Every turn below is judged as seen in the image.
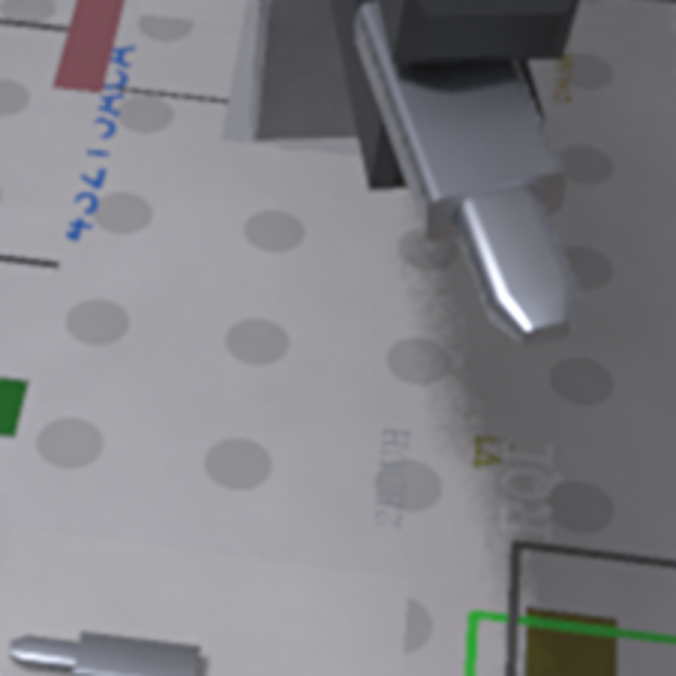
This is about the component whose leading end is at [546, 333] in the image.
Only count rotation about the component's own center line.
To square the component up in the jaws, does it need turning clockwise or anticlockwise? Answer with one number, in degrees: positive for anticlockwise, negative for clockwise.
-8
